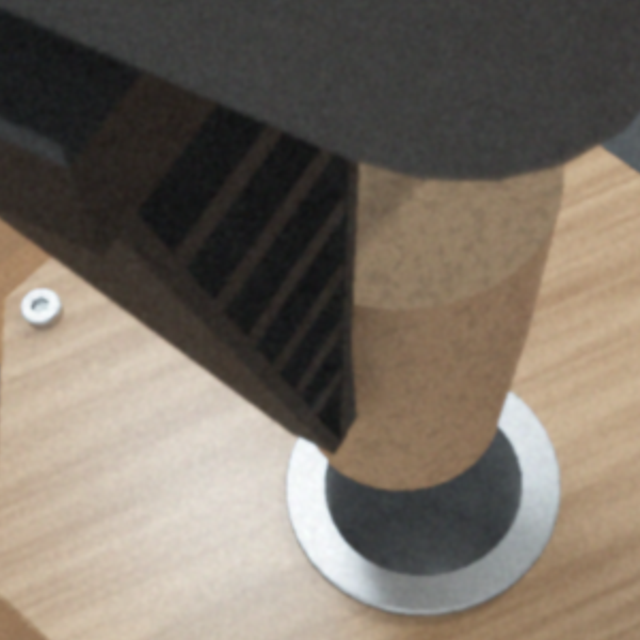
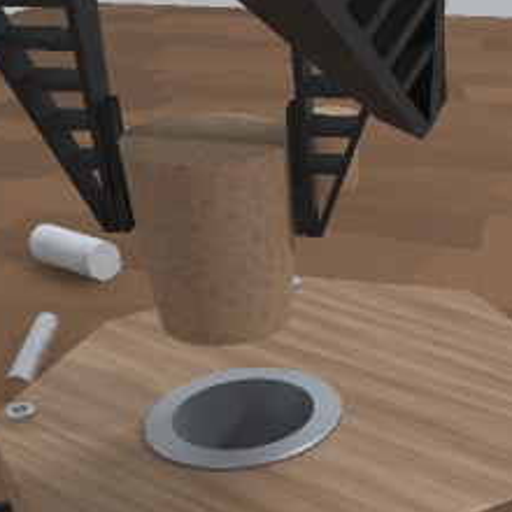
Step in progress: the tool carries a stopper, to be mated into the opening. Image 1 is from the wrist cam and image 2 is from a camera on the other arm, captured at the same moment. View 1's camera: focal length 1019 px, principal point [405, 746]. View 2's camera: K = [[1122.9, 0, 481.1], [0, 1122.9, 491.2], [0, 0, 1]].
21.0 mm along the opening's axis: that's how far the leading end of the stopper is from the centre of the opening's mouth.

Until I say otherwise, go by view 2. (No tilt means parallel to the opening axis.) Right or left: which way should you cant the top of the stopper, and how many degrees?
Left, 3 degrees
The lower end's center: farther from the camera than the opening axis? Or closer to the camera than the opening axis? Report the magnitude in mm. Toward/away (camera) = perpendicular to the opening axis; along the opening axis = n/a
2.8 mm farther
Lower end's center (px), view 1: [401, 400]
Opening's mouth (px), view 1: [422, 483]
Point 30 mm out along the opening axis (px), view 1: [421, 362]
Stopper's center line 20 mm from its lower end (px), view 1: [400, 292]
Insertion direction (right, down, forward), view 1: [0.02, 0.24, 0.97]
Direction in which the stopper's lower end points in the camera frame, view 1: [0.00, 0.28, 0.96]
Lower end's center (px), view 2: [227, 316]
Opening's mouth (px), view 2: [243, 412]
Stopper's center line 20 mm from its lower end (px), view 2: [216, 222]
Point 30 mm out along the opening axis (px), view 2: [221, 281]
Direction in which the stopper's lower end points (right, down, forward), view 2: [-0.02, 0.83, 0.56]
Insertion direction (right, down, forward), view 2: [0.02, 0.83, 0.56]
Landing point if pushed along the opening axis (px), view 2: [242, 406]
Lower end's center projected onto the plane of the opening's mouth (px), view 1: [404, 479]
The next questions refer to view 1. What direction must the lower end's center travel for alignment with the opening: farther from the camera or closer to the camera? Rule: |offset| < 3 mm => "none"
none
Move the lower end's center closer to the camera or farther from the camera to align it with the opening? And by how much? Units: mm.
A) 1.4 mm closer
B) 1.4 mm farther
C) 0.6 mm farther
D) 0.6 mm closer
D
